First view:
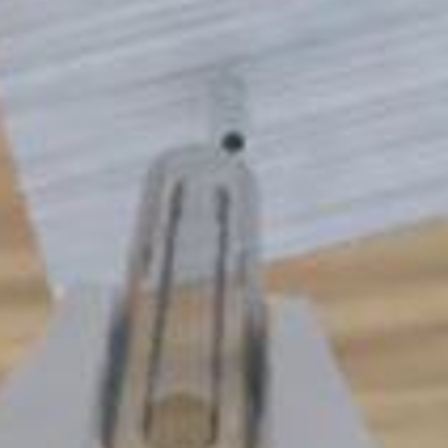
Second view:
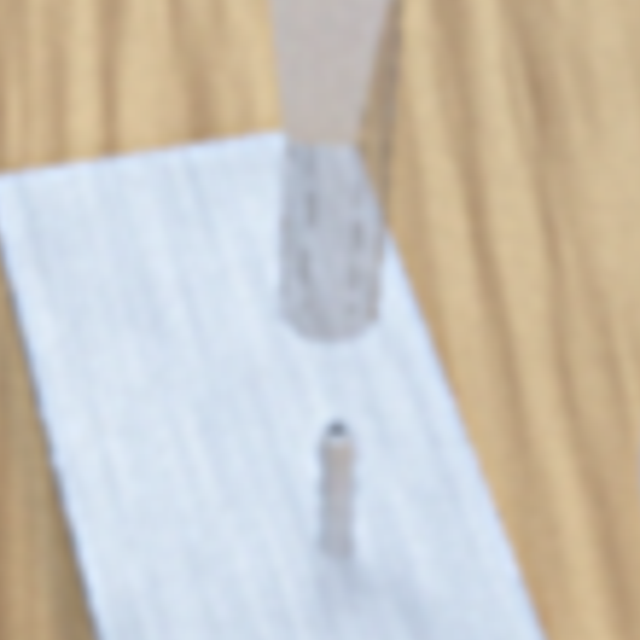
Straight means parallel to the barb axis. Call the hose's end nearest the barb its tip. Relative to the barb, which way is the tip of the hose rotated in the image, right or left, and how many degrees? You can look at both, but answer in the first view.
Right, 4 degrees

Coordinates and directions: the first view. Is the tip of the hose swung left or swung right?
It's swung right.

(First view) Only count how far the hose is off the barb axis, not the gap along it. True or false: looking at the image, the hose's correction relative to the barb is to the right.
True

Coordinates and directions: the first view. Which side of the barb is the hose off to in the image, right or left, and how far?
Left, 3 mm

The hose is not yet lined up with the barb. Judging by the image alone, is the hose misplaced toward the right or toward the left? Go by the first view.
Toward the left

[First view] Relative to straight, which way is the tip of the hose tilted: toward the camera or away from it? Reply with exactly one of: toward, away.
toward

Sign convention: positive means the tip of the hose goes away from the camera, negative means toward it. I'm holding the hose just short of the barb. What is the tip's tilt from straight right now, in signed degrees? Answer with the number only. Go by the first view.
-2

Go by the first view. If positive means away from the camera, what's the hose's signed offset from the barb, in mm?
-1 mm

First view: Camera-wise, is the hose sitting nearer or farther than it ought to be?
nearer

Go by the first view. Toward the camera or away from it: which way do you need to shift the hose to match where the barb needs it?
Away
